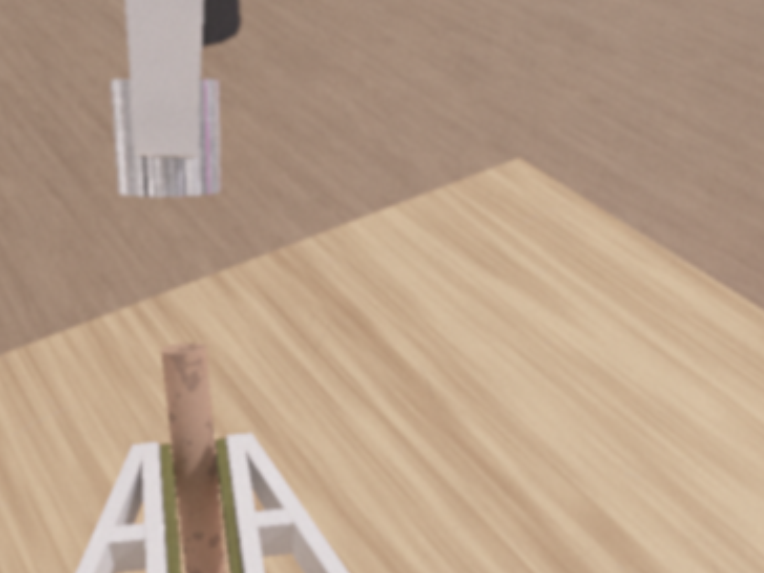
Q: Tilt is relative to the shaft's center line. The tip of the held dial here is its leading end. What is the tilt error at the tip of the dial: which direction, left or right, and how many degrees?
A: Left, 3°
